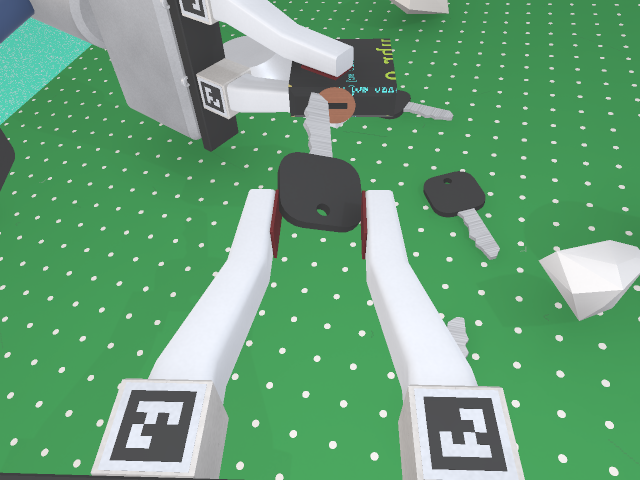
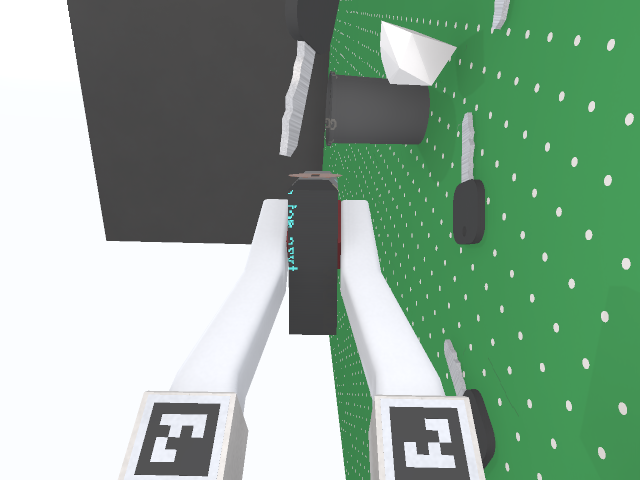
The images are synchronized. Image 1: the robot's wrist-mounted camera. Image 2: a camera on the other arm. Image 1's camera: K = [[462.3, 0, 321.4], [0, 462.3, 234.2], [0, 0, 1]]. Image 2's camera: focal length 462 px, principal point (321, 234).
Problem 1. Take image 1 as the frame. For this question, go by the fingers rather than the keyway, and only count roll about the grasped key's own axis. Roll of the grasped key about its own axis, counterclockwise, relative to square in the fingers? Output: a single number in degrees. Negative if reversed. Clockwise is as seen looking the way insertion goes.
-19
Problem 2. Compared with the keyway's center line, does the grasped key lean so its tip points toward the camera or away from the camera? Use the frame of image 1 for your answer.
toward
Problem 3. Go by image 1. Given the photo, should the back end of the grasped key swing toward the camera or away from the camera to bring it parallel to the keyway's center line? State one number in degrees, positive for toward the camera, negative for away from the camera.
11
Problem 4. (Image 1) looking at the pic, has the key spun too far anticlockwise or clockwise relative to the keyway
clockwise
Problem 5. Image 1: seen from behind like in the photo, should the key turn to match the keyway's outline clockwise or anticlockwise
anticlockwise
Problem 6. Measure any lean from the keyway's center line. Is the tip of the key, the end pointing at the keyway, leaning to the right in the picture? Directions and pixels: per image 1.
No
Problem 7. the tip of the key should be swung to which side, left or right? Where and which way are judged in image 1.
right
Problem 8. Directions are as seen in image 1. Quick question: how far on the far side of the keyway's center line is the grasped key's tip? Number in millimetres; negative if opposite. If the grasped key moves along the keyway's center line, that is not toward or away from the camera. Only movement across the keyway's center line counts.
-7
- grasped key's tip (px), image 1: (314, 95)
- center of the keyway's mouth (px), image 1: (334, 105)
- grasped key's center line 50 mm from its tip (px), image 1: (322, 222)
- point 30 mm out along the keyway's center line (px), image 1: (333, 160)
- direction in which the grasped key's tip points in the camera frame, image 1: [-0.05, -0.85, 0.52]
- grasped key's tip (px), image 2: (285, 155)
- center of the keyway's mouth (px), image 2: (315, 175)
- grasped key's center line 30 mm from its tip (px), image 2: (308, 33)
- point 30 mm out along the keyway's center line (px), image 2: (315, 57)
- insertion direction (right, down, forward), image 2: [0.00, 0.98, 0.20]
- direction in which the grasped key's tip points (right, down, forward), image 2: [-0.20, 0.97, 0.12]
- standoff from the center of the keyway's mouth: 5 mm
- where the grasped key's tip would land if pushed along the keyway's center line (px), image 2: (285, 177)
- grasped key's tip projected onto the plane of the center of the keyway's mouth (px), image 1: (315, 86)
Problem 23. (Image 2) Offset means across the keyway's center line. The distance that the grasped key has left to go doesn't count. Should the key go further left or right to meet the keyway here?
right
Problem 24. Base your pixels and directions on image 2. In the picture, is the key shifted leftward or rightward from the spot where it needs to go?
It's shifted leftward.
